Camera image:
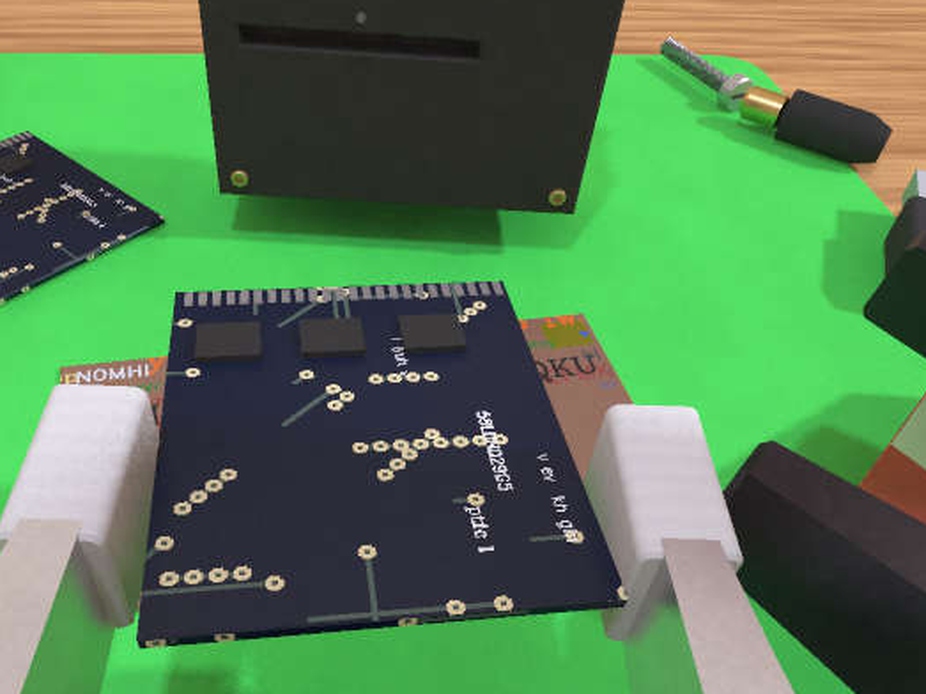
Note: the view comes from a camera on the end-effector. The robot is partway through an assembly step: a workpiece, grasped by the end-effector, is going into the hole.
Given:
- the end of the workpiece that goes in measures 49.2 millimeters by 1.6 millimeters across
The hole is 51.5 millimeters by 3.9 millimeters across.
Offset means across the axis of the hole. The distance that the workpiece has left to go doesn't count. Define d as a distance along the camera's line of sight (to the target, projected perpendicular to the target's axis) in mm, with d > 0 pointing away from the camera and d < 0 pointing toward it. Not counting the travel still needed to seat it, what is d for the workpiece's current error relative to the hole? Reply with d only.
2
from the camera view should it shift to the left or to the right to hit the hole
to the left
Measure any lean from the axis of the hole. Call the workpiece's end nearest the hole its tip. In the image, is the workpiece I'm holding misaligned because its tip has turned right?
No
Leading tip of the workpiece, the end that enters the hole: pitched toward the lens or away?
Away
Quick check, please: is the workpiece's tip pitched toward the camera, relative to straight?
No
